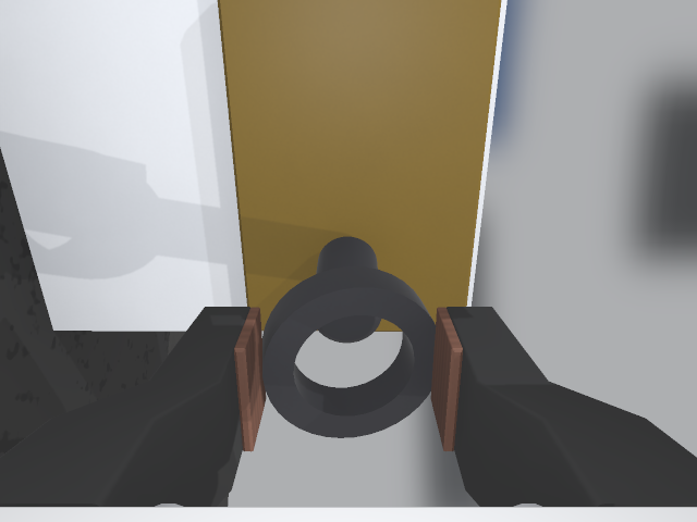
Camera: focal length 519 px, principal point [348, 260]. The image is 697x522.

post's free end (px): [346, 317]
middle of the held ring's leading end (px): [347, 342]
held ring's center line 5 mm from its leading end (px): [351, 354]
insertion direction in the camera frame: [0.01, -0.43, 0.90]
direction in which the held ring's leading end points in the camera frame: [-0.16, -0.42, 0.89]
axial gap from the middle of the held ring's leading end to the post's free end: 9.8 mm
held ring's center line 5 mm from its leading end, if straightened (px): [347, 355]
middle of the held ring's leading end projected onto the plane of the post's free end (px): [347, 318]

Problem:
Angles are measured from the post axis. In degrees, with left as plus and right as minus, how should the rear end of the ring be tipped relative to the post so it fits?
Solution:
+10°

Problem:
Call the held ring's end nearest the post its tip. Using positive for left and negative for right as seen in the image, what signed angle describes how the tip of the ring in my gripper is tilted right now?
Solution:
10°

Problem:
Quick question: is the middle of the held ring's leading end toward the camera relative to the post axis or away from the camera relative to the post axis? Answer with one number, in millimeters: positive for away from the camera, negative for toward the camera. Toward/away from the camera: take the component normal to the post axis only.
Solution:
0.3

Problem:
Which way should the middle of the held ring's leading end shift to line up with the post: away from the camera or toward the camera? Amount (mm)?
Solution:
toward, 0.3 mm

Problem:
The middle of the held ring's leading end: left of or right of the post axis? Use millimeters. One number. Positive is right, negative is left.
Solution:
0.3

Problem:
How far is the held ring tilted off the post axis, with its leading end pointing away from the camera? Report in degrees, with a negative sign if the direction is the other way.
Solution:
0

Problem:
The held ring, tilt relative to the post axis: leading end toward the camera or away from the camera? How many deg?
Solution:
0°
